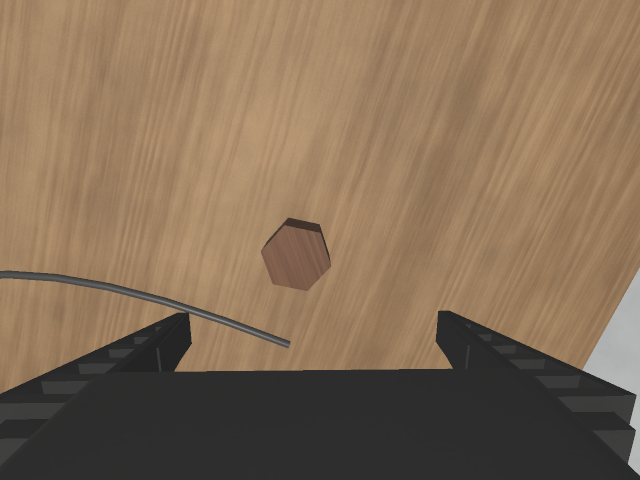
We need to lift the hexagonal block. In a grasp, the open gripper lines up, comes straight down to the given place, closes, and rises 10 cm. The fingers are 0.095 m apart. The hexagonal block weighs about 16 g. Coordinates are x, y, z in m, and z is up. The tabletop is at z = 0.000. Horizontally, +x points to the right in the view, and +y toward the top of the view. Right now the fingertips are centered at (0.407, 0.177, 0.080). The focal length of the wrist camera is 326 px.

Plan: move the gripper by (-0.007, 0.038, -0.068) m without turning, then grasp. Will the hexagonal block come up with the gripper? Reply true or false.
false

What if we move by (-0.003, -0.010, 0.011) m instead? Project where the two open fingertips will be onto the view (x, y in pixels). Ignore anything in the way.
(173, 367) and (436, 364)

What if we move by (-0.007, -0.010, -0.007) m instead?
(182, 341) and (411, 339)
